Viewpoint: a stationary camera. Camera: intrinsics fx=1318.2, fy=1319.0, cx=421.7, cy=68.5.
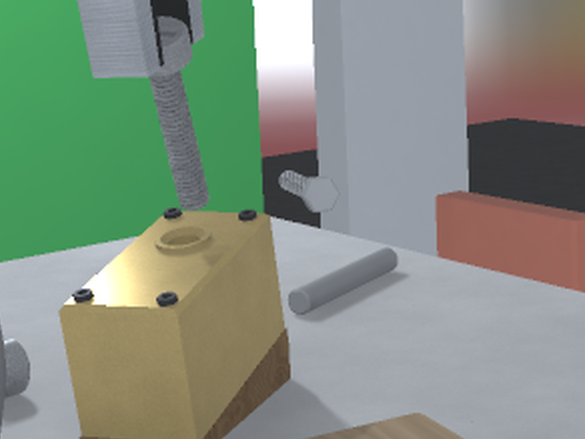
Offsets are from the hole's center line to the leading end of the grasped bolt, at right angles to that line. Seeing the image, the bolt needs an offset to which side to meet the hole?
The left

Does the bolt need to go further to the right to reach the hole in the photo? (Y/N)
N

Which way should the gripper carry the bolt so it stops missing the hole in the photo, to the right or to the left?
It should carry it to the left.

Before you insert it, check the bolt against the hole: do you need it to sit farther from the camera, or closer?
Closer

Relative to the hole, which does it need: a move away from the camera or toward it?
toward

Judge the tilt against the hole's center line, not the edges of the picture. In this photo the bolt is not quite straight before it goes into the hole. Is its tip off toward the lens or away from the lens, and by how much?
Away from the lens, 20°

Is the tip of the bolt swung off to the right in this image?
Yes.

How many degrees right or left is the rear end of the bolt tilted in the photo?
4° left.

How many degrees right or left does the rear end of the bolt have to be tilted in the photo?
4° right.
